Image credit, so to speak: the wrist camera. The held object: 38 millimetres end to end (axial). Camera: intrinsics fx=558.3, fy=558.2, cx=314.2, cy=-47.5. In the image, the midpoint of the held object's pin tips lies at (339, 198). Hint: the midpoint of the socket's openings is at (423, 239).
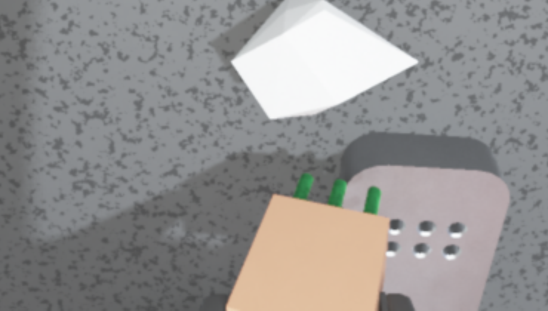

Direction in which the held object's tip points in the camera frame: [0.24, -0.35, 0.91]
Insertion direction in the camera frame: [-0.01, -0.39, 0.92]
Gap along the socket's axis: 6.8 mm
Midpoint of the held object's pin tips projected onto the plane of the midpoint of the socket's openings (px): (338, 176)
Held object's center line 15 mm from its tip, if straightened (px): (343, 255)
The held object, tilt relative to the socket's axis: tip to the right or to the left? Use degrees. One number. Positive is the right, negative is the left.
14
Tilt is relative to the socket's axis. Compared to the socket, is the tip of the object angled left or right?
Right.
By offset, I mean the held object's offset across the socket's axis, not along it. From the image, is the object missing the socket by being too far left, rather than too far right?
Yes
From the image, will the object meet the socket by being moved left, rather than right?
No
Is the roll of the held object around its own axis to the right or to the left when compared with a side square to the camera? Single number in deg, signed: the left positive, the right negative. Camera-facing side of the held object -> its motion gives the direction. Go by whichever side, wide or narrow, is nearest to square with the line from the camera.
10
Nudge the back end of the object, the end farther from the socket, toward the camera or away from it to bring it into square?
Away from it
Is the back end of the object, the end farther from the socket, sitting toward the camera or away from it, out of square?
Toward the camera
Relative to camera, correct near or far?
Far
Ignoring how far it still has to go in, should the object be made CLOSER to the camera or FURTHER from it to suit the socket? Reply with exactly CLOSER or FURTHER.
FURTHER
